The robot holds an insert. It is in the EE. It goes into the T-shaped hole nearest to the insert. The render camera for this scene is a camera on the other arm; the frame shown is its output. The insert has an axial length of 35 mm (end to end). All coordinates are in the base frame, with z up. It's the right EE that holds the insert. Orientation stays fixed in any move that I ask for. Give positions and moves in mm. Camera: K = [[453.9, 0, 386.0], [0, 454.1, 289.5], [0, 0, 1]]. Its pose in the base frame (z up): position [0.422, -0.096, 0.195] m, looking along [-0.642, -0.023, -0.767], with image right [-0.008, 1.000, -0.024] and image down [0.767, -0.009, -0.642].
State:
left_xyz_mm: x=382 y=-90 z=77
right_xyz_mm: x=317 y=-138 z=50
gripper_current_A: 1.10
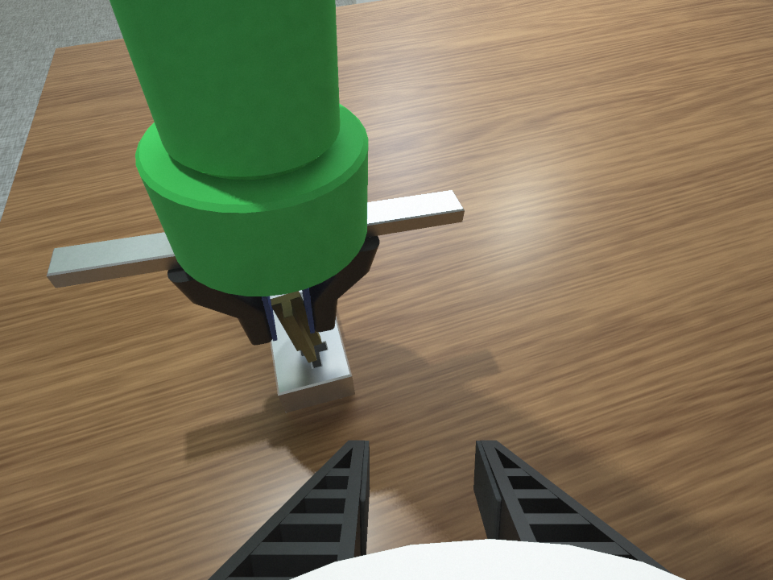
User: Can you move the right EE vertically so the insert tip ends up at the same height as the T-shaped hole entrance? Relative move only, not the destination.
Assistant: x=0 y=0 z=-5
